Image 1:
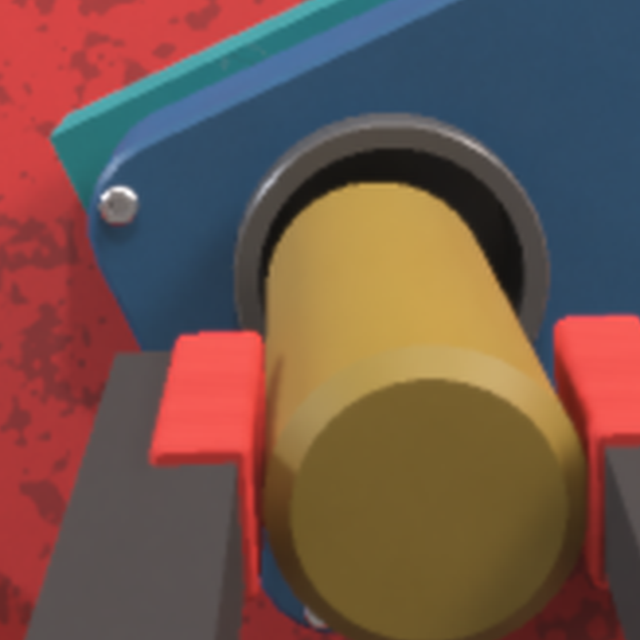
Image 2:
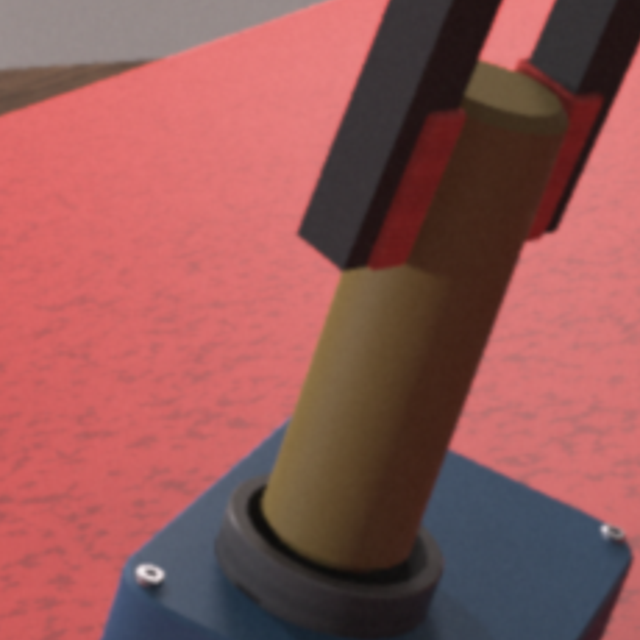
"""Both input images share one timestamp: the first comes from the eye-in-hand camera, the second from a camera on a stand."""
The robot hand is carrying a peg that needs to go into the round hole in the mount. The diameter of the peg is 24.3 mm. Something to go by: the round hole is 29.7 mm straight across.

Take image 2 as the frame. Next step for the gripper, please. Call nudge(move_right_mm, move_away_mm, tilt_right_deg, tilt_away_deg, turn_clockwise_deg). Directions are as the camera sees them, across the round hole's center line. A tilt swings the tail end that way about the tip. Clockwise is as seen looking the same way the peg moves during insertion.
nudge(0.4, 1.8, 0, 0, 0)
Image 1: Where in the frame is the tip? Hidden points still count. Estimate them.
(376, 287)
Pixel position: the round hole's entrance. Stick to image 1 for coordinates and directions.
(391, 280)
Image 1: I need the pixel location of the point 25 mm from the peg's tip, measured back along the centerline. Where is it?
(389, 341)
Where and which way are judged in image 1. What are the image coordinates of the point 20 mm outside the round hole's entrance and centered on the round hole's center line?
(402, 321)
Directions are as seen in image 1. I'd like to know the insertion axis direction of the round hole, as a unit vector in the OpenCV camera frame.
[-0.03, -0.23, 0.97]
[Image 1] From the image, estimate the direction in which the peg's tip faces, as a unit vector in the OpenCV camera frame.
[-0.03, -0.24, 0.97]
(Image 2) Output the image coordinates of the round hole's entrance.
(337, 531)
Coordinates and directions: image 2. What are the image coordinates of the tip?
(333, 534)
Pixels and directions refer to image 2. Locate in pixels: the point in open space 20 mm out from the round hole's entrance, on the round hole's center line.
(376, 421)
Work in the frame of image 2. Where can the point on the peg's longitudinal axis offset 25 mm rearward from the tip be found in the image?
(382, 396)
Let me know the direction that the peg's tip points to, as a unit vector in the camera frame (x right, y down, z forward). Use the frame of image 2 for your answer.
[-0.31, 0.88, 0.37]
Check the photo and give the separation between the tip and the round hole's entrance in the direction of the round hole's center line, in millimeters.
0
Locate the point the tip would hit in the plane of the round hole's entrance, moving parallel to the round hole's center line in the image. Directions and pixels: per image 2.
(333, 535)
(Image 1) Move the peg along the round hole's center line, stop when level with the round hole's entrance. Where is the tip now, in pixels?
(376, 287)
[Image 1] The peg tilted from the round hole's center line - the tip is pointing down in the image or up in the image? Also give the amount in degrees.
0.1 deg up
